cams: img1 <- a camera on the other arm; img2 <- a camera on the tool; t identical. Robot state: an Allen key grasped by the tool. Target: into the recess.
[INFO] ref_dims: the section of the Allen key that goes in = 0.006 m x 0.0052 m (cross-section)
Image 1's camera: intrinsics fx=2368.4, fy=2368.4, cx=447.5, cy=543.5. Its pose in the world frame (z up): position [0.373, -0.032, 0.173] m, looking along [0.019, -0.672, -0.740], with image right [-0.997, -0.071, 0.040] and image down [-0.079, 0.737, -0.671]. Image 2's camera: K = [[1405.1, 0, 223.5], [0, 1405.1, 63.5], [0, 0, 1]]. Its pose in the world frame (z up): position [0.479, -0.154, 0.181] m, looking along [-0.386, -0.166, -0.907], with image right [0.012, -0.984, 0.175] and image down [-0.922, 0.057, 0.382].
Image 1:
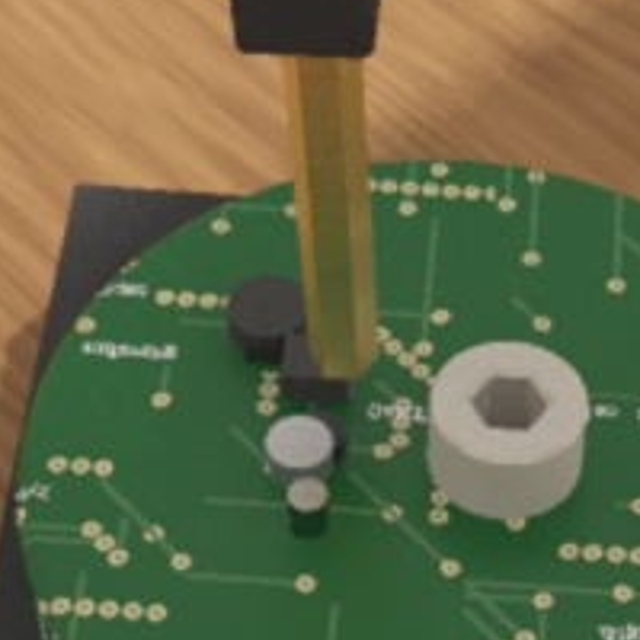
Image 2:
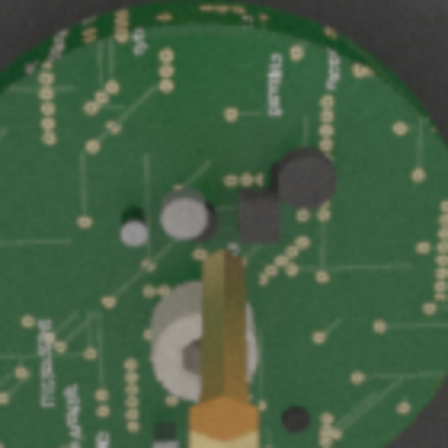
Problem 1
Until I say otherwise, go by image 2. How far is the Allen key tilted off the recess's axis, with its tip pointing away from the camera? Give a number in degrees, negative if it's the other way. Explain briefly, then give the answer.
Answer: If it were straight, the Allen key would be seen about 31° from end-on
It's seen about 29° from end-on
Its back end leans 31 - 29 = 2° toward the camera, so its tip points away from the camera
Answer: 2
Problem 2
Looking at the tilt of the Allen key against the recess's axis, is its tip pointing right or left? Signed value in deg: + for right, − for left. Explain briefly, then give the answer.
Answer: Tip at (224, 268)
30 mm back along its center line: (224, 407)
If it were straight, that would be at (242, 416)
The difference has a component of 17.1 px left
At about 9.49 px/mm, that's 17.1 / 9.49 = 1.8 mm
Its back end leans asin(1.8 / 30) = 3° that way, so its tip points right
Answer: 3
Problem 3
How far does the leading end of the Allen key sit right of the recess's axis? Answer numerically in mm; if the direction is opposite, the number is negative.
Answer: 3.6
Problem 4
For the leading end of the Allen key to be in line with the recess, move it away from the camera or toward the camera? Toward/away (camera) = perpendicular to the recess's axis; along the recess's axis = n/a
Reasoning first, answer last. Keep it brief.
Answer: Image 2: tip at (224, 268), recess at (205, 359)
Image 1: tip at (344, 356), recess at (509, 399)
Let g be the gap along the axis, d the offset away from image 2's camera, and s the offset to the right in image 2
s ≈ 3.6 mm
In image 2 it looks -10.9 mm out along the axis: 0.57 g + 0.82 d - 0.01 s = -10.9
In image 1 it looks -14.5 mm across the axis (right is positive): 0.99 d - 0.1 s = -14.5
Solving: g = 1.5 mm, d = -14.3 mm
Answer: away
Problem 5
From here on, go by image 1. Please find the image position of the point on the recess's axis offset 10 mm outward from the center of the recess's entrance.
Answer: (515, 323)
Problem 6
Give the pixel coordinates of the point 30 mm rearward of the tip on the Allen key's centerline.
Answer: (326, 119)
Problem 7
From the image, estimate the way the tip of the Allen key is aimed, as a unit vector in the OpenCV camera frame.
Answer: [0.01, 0.53, 0.85]
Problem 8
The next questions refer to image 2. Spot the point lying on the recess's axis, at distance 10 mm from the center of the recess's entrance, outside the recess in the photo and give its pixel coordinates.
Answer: (209, 406)
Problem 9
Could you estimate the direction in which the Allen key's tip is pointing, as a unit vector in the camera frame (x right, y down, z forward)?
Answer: [0.00, -0.35, 0.94]
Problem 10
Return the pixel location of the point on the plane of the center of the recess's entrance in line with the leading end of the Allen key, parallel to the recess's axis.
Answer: (223, 262)
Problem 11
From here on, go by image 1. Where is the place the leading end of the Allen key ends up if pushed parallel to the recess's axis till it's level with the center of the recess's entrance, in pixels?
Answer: (344, 367)
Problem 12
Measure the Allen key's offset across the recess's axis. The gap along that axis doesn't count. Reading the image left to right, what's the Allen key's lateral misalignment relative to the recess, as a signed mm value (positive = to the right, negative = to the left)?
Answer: -14.4 mm
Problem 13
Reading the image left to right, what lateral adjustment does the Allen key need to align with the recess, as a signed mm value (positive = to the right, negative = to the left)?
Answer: +14.4 mm
